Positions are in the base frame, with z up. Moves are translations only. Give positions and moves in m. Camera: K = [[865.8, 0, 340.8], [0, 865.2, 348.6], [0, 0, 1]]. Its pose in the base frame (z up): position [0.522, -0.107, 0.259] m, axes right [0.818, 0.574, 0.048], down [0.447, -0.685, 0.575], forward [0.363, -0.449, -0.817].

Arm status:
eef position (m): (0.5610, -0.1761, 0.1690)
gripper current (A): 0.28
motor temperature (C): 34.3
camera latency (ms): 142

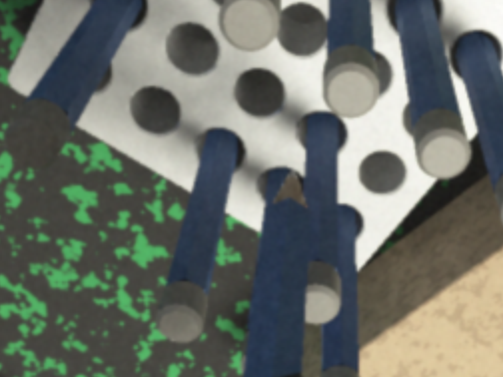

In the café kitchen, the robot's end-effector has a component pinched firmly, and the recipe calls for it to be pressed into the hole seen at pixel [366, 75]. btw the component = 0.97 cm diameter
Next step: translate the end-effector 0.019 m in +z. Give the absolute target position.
(0.5610, -0.1761, 0.1880)
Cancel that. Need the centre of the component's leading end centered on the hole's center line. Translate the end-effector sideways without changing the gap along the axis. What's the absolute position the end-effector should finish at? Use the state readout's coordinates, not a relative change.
(0.5755, -0.1682, 0.1697)
